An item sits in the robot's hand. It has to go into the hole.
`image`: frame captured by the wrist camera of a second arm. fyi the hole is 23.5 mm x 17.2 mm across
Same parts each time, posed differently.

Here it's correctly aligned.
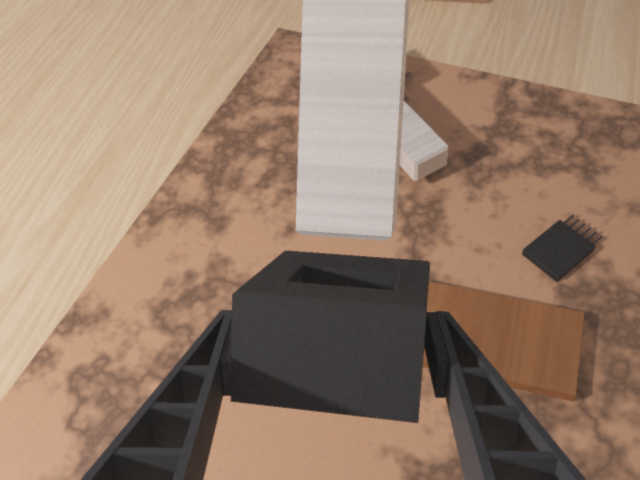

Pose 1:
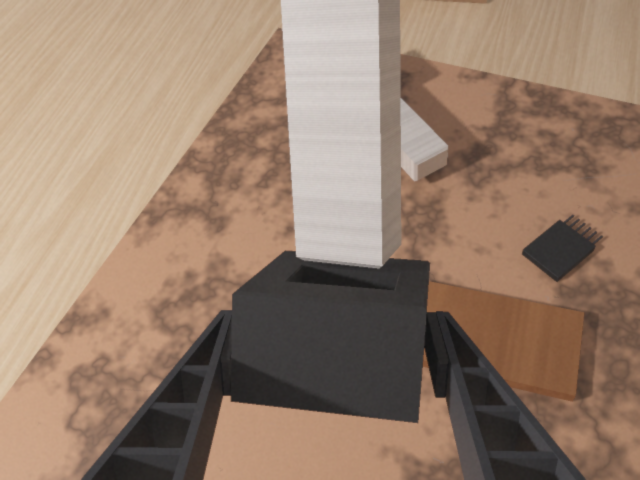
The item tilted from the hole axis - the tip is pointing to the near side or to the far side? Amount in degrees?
Far side, 8 degrees
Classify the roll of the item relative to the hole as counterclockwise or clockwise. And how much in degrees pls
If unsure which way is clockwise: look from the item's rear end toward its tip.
Clockwise, 13 degrees
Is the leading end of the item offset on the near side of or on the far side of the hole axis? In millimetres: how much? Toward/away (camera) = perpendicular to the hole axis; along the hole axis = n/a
Far side, 5 mm
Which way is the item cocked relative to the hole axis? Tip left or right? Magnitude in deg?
Right, 4 degrees
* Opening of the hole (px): [345, 276]

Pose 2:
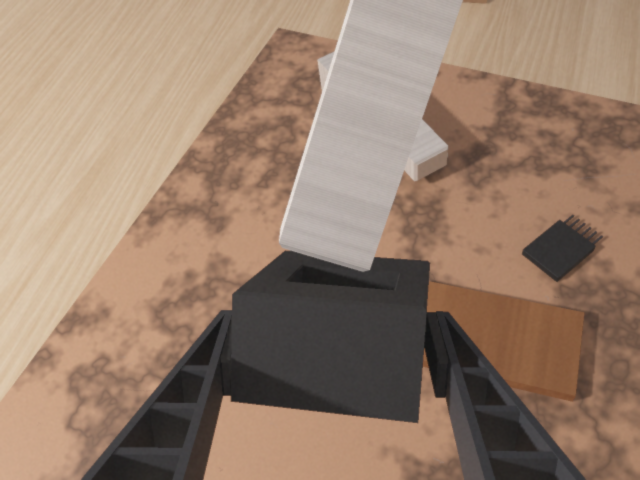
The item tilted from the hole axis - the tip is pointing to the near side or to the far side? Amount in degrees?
Far side, 2 degrees
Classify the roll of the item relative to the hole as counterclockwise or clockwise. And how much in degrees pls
Counterclockwise, 13 degrees
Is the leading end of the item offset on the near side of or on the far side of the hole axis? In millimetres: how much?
Far side, 1 mm
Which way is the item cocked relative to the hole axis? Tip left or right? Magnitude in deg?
Left, 15 degrees
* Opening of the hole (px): [345, 276]

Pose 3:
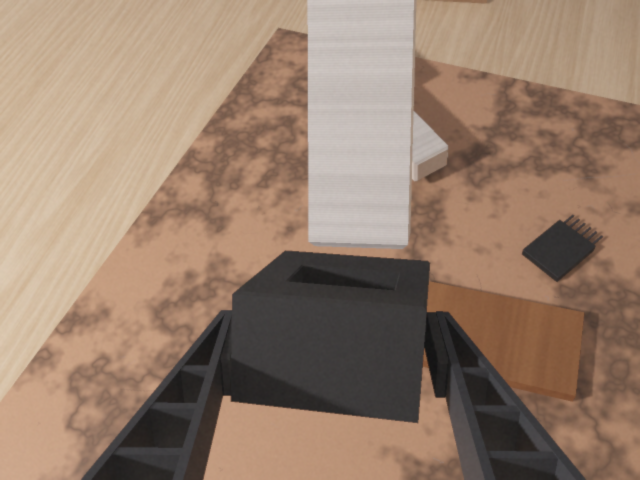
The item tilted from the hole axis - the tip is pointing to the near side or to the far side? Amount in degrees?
Far side, 1 degree
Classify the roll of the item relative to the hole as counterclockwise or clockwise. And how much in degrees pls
0 degrees
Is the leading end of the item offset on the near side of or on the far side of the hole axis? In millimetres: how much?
Near side, 4 mm
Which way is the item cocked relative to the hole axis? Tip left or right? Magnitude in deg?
Right, 2 degrees
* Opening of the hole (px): [345, 276]

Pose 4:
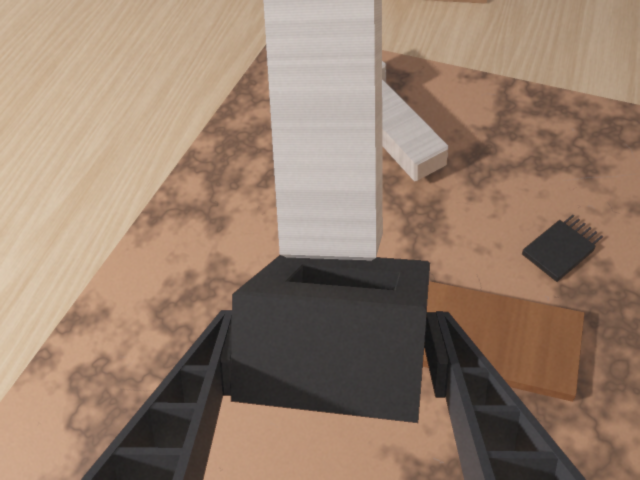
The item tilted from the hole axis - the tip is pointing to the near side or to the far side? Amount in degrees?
Far side, 10 degrees
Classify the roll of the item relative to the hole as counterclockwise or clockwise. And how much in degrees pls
0 degrees
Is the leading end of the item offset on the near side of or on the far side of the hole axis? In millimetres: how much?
Near side, 3 mm
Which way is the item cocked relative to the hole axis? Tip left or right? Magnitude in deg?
Right, 4 degrees
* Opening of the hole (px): [345, 276]

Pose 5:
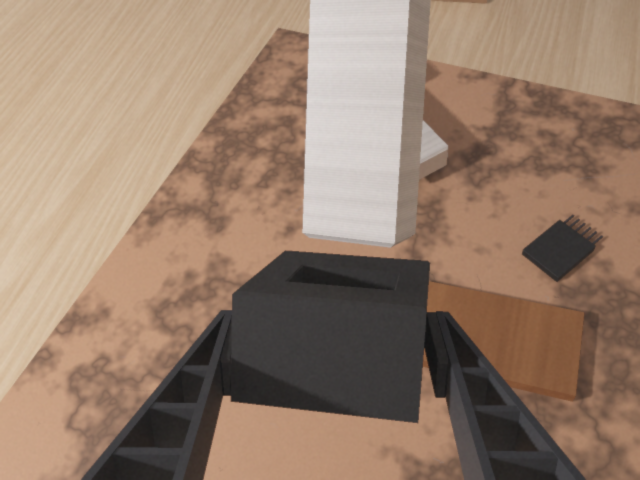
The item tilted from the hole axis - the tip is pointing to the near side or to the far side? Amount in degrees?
0 degrees
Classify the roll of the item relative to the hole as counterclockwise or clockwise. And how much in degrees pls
Clockwise, 14 degrees
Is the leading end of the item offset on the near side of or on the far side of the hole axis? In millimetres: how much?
Near side, 4 mm
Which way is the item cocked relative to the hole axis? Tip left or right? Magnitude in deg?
0 degrees
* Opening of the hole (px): [345, 276]
